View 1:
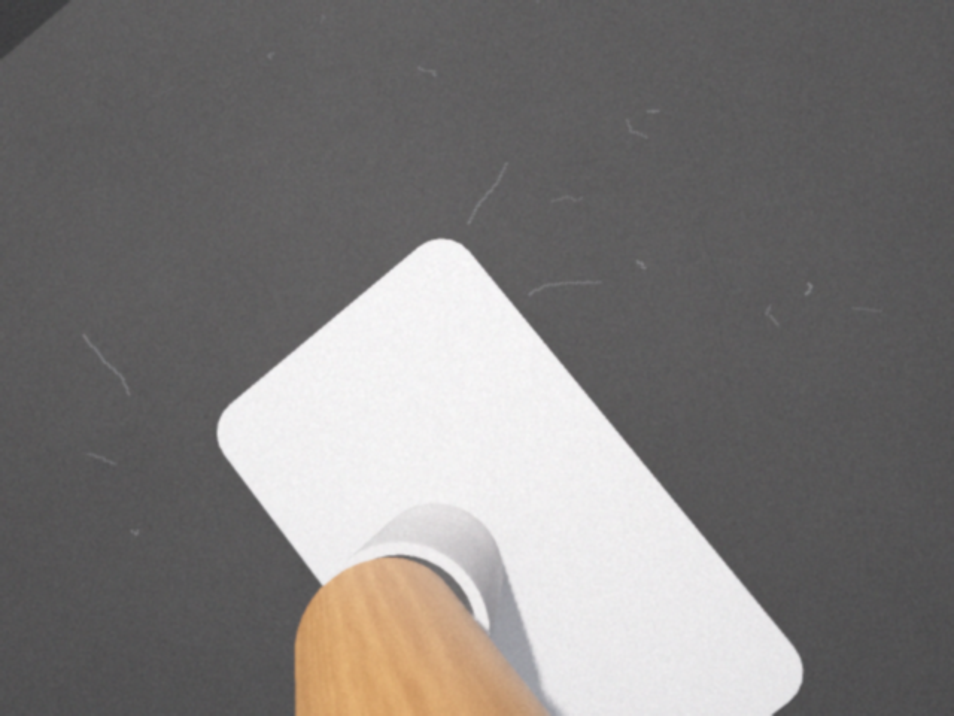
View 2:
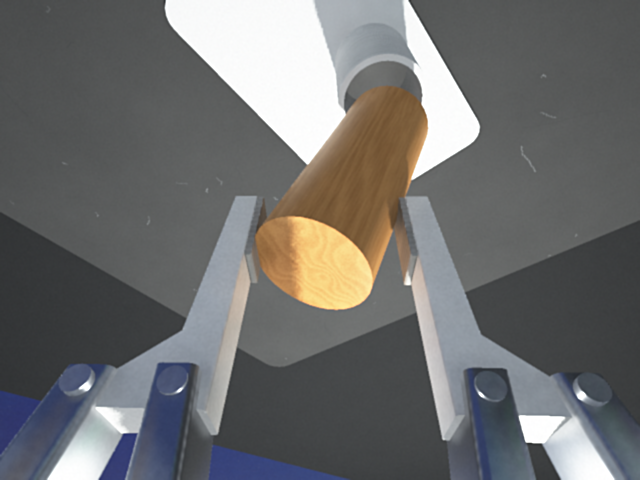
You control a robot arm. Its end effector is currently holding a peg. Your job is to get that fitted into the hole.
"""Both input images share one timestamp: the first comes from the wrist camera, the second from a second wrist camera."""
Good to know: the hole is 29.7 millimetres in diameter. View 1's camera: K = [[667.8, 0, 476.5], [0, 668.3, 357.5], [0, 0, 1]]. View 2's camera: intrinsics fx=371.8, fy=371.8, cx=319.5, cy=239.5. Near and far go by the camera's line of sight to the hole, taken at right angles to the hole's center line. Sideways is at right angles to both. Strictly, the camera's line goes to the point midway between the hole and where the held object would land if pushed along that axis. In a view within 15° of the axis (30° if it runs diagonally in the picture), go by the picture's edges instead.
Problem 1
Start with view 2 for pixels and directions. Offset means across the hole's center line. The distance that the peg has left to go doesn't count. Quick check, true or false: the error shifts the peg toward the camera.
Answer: False
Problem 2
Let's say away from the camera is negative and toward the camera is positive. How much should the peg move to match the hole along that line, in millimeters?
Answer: +3 mm
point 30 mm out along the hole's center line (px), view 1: (356, 708)
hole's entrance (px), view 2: (383, 102)
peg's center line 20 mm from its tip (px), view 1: (400, 694)
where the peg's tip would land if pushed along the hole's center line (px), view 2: (382, 110)
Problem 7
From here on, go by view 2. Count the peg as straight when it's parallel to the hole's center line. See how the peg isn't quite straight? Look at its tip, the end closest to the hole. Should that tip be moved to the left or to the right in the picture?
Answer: Left
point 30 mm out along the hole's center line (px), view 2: (394, 140)
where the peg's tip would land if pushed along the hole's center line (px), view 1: (399, 615)
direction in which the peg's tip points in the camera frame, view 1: [-0.27, 0.04, 0.96]
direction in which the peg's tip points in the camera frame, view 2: [0.36, -0.65, 0.67]
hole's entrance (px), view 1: (400, 632)
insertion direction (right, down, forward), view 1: [0.10, 0.04, 0.99]
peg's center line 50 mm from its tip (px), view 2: (342, 209)
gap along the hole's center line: 14 mm
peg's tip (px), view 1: (382, 643)
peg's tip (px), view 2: (387, 126)
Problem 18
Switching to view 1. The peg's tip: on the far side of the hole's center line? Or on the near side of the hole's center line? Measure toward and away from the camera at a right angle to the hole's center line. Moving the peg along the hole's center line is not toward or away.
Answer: near side
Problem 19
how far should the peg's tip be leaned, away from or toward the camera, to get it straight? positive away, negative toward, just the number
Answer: -12°
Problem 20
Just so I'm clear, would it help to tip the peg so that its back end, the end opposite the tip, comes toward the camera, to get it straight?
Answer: No
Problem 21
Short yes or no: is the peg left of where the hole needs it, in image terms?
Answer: Yes
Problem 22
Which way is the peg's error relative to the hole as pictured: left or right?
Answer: Left
